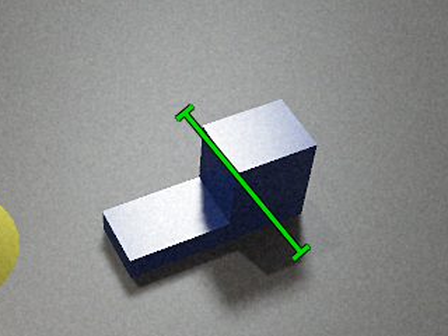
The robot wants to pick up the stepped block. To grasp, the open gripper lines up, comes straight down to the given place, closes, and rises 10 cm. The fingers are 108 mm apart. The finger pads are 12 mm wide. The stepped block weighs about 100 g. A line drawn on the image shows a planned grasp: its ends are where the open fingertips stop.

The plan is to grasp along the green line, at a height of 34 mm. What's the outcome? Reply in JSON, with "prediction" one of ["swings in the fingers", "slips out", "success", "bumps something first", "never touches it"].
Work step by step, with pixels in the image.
Open fingertips: (184, 112) and (300, 252)
Way in: clear.
The fingers overlap it by 20 mm from their tips.
Width at the pads: 35 mm
Once gripped, the pads press on it head-on.
Weight: about 100 g
Center of mass: (231, 185), 1 mm horizontally from the middle of where it's gripped
The pads can hold that.
Answer: {"prediction": "success"}
